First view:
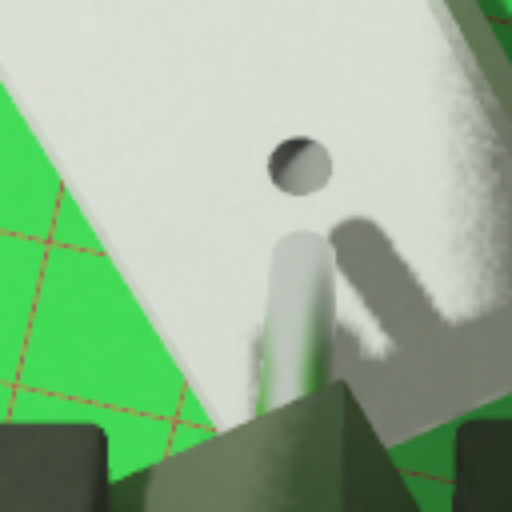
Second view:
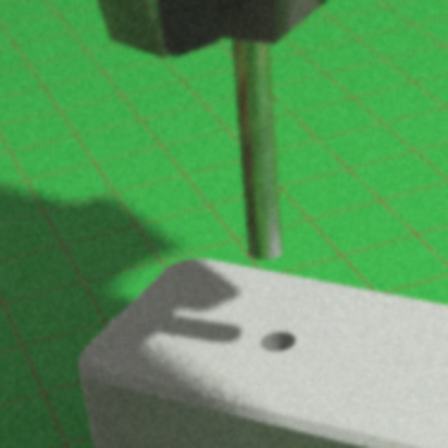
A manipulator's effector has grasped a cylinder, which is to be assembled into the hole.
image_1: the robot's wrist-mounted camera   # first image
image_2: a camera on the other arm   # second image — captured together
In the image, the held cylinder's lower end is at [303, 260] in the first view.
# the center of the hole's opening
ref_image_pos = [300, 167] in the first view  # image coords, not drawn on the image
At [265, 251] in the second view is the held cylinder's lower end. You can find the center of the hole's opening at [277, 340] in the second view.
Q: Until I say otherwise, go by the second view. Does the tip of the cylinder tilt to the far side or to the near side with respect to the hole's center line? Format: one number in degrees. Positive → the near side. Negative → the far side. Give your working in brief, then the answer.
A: Tip at [265, 251]
30 mm back along its center line: [249, 22]
If it were straight, that would be at [244, 23]
The difference has a component of 1.4 px to the far side
At about 3.3 px/mm, that's 1.4 / 3.3 = 0.4 mm
Its tail end leans asin(0.4 / 30) = 1° that way, so its tip points to the near side
So: 1
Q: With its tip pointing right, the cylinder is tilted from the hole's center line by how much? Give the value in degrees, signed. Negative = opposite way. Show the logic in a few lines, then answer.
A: Tip at [265, 251]
30 mm back along its center line: [249, 22]
If it were straight, that would be at [244, 23]
The difference has a component of 5.2 px right
At about 8.82 px/mm, that's 5.2 / 8.82 = 0.6 mm
Its tail end leans asin(0.6 / 30) = 1° that way, so its tip points left
So: -1
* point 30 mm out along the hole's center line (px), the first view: [298, 378]
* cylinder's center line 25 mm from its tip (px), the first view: [291, 469]
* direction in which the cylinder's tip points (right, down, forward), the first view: [0.03, -0.32, 0.95]
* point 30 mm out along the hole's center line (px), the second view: [258, 134]
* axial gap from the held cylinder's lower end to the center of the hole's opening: 13.7 mm
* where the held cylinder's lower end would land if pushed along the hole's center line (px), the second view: [273, 339]
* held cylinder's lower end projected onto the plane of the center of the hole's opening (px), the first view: [303, 174]
